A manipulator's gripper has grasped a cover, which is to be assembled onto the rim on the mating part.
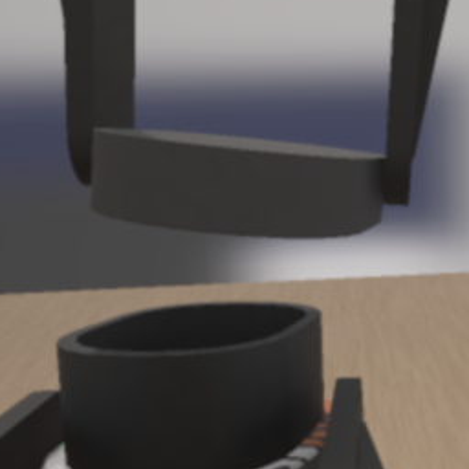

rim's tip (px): [200, 323]
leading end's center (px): [249, 213]
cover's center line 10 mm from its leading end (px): [253, 156]
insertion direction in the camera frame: [0.01, 0.99, 0.13]
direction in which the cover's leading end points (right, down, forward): [-0.11, 0.98, 0.17]
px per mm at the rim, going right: 5.8
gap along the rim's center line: 19.6 mm
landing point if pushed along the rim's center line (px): [254, 324]
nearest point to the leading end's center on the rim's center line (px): [194, 214]
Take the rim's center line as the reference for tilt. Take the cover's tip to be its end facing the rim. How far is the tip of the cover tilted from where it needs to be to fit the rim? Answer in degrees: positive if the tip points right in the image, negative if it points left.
-6°
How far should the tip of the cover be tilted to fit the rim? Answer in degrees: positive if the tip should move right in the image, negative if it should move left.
+6°
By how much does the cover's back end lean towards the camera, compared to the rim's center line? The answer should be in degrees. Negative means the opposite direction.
4
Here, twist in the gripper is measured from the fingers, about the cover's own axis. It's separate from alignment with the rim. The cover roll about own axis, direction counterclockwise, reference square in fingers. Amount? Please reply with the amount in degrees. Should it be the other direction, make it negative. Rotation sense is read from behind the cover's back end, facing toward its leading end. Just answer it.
-9
